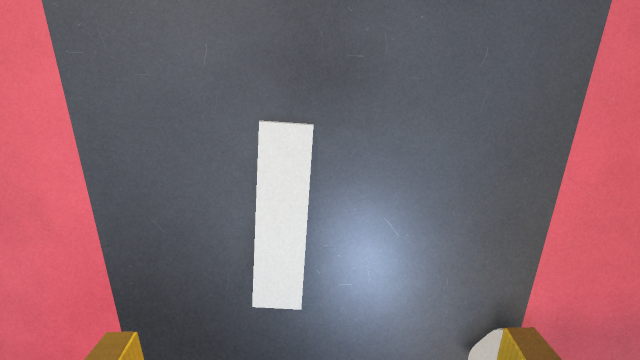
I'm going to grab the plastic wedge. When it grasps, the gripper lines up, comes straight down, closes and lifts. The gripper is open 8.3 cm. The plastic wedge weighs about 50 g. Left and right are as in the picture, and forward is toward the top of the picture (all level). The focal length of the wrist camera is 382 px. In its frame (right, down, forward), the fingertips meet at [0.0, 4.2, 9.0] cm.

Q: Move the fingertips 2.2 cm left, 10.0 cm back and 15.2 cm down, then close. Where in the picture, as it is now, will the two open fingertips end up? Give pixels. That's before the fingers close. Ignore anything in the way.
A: [229, 288] and [347, 286]

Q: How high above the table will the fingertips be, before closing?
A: 0.7 cm

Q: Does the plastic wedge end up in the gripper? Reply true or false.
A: true

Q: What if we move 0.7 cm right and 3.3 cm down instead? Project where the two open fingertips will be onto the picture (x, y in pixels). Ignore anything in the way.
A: [210, 274] and [473, 271]

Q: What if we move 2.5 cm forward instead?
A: [123, 271] and [518, 267]

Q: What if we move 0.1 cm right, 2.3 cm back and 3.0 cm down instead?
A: [198, 337] and [448, 334]

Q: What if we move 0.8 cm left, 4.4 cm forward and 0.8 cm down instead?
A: [89, 174] and [481, 170]

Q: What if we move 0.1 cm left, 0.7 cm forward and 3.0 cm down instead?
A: [179, 260] and [454, 258]
